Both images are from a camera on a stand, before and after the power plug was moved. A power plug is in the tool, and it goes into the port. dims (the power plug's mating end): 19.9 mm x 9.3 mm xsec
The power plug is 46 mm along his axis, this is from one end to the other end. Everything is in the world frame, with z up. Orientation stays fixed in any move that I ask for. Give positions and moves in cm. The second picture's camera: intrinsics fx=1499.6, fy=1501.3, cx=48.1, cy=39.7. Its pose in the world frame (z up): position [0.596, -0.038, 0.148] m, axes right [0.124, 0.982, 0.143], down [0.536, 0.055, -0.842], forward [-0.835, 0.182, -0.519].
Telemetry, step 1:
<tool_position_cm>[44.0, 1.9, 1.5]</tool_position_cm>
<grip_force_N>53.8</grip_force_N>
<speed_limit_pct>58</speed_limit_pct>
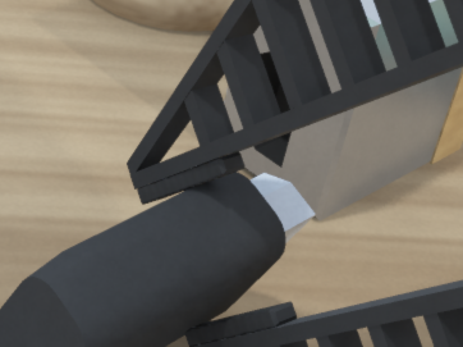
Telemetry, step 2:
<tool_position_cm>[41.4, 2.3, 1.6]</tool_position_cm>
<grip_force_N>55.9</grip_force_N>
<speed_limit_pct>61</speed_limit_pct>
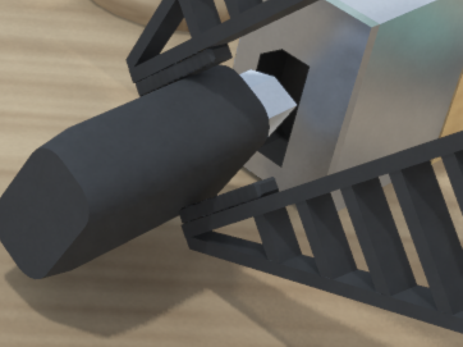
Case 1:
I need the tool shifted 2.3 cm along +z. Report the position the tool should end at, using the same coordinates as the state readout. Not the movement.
[41.4, 2.3, 3.9]
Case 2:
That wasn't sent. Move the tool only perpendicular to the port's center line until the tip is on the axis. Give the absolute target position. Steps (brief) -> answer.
Now at [41.4, 2.3, 1.6]
Move by [-0.2, -0.2, -0.3]
x: 41.4 - 0.2 = 41.2
y: 2.3 - 0.2 = 2.1
z: 1.6 - 0.3 = 1.3
=> [41.2, 2.1, 1.3]
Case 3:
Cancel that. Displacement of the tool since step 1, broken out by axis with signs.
[-2.6, 0.4, 0.1]
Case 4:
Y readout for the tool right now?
2.3 cm
